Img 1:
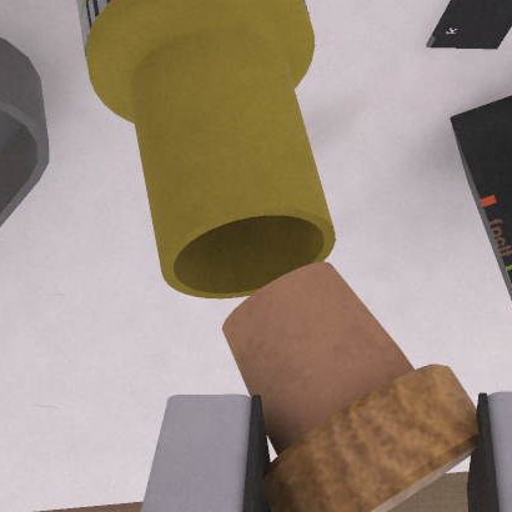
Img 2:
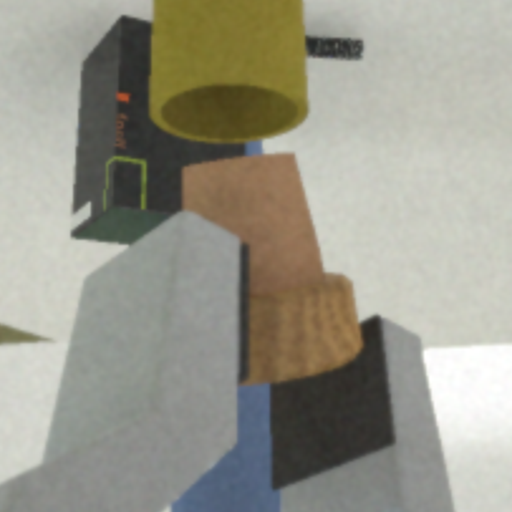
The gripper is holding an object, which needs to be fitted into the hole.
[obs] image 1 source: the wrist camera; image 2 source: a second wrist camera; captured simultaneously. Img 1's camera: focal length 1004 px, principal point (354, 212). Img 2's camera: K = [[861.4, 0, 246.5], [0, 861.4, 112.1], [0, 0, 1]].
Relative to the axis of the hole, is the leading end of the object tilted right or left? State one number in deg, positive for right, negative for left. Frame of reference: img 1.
-17

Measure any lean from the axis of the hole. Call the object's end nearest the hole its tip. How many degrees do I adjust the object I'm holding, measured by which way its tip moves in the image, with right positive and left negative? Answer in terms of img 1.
17°

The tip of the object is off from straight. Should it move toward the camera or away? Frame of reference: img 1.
away

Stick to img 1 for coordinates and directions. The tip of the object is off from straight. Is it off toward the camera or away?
toward

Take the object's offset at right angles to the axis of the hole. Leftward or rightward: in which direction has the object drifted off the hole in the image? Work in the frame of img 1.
Rightward

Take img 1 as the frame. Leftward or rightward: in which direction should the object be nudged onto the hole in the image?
Leftward

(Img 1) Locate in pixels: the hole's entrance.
(250, 256)

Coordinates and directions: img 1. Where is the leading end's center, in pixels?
(278, 298)

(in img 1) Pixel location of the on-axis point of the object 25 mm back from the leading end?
(385, 476)

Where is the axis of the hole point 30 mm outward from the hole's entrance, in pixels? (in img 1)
(304, 488)

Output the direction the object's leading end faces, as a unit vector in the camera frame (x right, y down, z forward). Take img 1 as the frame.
[-0.52, -0.80, 0.29]

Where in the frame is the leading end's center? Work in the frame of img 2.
(238, 160)

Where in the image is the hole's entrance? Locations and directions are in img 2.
(229, 113)

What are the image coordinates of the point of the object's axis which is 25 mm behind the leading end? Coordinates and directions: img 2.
(263, 342)

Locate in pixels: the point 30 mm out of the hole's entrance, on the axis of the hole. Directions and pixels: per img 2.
(231, 331)

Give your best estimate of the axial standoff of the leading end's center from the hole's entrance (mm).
6.3 mm

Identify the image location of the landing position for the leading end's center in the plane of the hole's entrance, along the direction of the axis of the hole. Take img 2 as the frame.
(237, 119)

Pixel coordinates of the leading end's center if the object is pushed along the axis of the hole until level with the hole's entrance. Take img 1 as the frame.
(267, 254)

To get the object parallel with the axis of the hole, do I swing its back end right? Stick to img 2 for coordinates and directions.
No

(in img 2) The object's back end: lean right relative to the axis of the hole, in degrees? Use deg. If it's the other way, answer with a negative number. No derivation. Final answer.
7

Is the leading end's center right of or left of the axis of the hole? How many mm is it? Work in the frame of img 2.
Right, 1.2 mm

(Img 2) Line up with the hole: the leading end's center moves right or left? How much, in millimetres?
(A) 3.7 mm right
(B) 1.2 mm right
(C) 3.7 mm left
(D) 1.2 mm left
D
